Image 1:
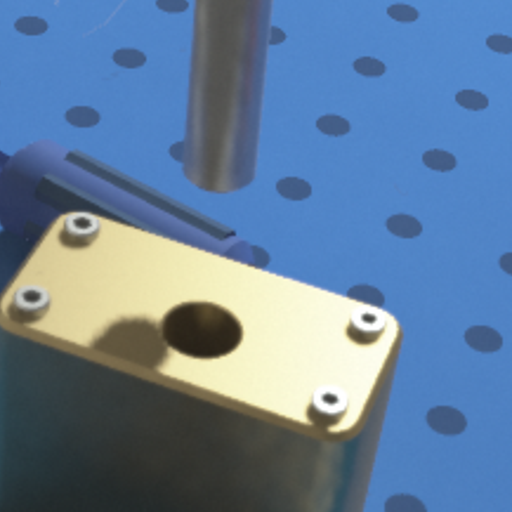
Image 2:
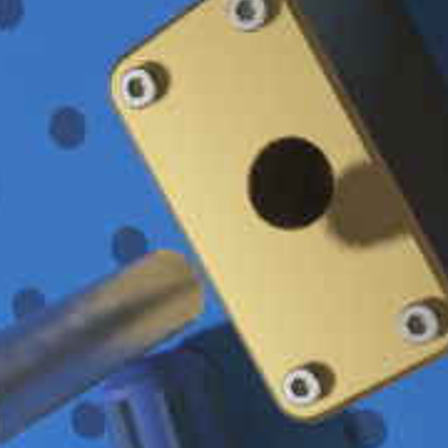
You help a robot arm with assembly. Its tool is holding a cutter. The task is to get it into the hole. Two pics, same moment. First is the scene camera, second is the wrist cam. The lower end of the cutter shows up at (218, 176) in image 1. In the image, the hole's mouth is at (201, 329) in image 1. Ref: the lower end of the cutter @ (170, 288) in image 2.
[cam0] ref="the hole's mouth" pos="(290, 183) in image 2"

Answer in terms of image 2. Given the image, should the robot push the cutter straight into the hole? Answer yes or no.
No. Swing the cutter's rear end 5 degrees up in the image and 4 degrees closer to the camera, pivoting on its leading end. Shift the cutter 7.8 mm up in the image and 13.6 mm closer to the camera. Then slide it straight in.

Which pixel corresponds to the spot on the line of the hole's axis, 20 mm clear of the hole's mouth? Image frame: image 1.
(215, 226)

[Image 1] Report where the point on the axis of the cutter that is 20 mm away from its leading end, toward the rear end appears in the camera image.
(228, 58)

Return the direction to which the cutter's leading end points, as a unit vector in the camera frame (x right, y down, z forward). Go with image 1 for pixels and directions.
[-0.06, 0.81, 0.58]

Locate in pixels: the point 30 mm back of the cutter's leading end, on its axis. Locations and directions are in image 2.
(56, 354)

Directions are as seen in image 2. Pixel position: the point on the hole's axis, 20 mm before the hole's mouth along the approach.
(234, 200)

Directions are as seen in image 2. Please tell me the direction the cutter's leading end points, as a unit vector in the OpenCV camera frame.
[0.50, -0.38, 0.78]

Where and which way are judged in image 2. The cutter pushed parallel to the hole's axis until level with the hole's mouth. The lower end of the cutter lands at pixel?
(217, 270)

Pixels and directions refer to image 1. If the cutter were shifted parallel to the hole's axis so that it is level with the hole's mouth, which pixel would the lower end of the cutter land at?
(207, 258)
